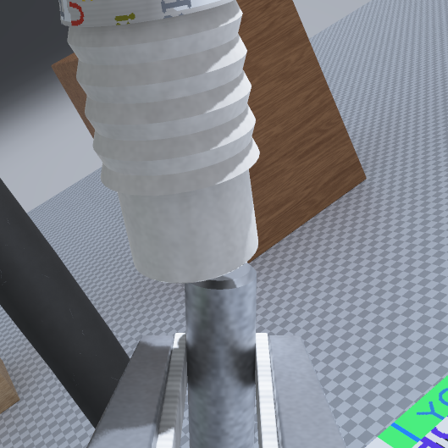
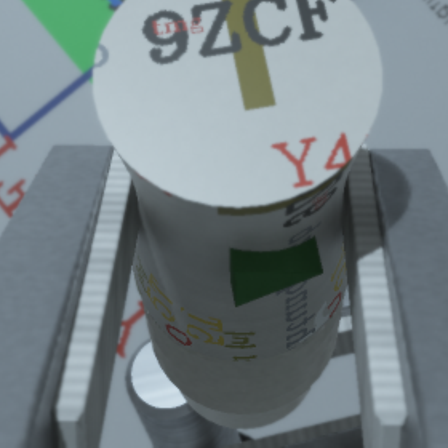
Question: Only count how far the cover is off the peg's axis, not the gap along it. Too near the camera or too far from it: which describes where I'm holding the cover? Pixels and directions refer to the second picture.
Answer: Too near the camera.

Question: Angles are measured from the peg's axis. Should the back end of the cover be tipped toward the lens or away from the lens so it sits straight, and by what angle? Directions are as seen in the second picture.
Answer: Away from the lens, 8.4°

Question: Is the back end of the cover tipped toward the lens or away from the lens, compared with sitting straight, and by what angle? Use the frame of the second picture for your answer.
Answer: Toward the lens, 8.4°

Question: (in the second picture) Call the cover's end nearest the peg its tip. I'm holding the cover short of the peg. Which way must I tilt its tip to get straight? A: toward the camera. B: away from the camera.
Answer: A

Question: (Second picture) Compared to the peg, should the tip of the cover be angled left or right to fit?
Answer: Right.

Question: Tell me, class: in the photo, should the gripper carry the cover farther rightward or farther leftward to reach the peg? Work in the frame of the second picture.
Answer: It should carry it farther leftward.

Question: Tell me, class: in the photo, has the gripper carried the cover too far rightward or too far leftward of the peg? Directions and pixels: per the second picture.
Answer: It has carried it too far rightward.

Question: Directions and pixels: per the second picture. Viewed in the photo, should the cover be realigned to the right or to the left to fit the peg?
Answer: Left
